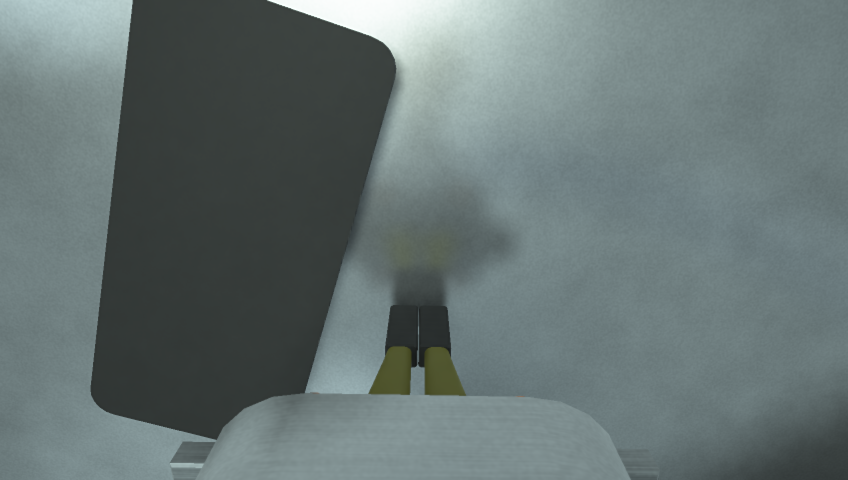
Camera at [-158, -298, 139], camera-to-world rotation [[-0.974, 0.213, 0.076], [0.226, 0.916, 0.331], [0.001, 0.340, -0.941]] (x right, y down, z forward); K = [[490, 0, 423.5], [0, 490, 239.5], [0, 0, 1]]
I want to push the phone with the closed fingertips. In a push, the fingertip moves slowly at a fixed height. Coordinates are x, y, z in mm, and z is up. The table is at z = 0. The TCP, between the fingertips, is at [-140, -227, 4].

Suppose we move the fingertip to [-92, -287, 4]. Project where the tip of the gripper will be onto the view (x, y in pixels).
[196, 160]

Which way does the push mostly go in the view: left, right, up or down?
left

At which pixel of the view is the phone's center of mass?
[230, 246]

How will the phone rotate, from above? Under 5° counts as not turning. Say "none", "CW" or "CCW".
CCW
